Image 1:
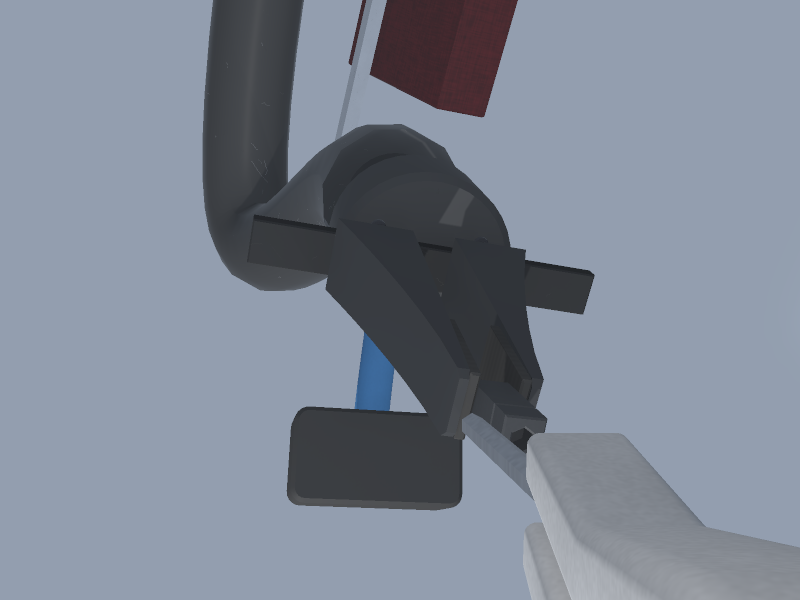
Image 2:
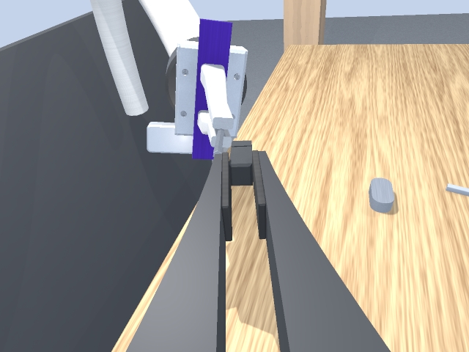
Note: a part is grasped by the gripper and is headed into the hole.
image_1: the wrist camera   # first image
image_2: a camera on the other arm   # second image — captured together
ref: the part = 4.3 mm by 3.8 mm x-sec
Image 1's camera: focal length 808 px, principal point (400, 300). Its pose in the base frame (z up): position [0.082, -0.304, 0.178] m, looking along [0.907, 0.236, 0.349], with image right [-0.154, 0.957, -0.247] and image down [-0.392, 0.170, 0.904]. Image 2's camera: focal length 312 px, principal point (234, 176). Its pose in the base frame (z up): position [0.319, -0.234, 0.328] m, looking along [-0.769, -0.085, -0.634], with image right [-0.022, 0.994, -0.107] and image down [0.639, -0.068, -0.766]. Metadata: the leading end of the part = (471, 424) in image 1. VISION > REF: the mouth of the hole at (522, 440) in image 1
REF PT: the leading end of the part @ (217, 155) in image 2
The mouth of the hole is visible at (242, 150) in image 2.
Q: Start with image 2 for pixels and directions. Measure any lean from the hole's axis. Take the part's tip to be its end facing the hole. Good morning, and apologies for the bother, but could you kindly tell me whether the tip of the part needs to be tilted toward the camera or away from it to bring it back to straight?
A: Away
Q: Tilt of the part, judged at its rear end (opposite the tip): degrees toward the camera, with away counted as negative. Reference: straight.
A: -7°
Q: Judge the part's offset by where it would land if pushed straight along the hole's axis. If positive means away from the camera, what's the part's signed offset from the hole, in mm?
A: +5.5 mm
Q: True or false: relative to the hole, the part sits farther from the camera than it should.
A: True
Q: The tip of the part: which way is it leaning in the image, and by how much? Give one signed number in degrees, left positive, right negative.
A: -2°
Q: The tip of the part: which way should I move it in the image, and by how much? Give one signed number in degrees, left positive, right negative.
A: 2°
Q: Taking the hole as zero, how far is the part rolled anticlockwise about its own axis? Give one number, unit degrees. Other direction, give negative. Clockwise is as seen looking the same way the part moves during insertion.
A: +10
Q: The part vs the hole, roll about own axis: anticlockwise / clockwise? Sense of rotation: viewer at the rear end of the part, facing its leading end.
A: Anticlockwise
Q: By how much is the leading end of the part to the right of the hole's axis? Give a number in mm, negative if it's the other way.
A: -10.8
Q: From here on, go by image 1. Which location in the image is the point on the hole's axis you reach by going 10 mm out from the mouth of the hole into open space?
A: (541, 461)
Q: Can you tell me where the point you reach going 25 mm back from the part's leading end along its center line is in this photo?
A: (514, 462)
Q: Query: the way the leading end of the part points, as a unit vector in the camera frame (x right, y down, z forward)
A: [-0.17, -0.08, 0.98]
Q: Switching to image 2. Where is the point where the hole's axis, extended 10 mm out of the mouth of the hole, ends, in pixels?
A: (242, 141)
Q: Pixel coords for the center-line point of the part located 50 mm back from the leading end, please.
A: (221, 130)
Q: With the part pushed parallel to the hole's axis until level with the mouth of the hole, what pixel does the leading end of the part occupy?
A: (216, 157)
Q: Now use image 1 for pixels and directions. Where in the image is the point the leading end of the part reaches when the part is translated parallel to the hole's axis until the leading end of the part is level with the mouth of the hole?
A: (466, 418)
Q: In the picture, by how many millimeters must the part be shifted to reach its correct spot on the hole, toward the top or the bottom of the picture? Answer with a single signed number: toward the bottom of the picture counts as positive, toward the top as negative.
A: +5.3 mm
